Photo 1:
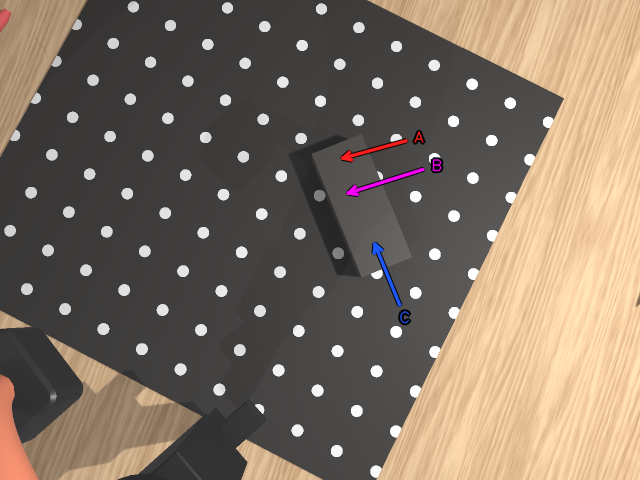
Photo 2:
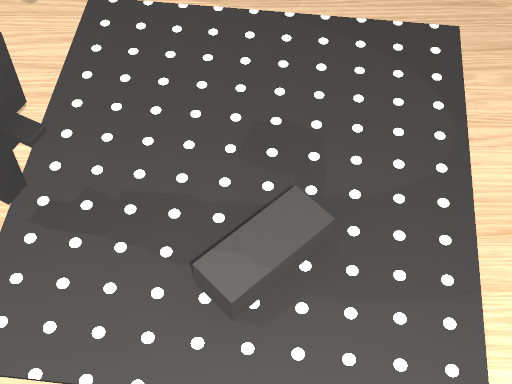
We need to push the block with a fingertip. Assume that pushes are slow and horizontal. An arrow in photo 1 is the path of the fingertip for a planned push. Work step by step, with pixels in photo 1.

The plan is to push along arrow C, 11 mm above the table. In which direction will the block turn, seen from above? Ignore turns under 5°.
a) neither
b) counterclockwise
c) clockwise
Center of mass: (360, 207)
Path: (399, 304) to (374, 244)
The line of the push goes through the center of mass.
That leaves almost no lever to turn it.
Answer: a
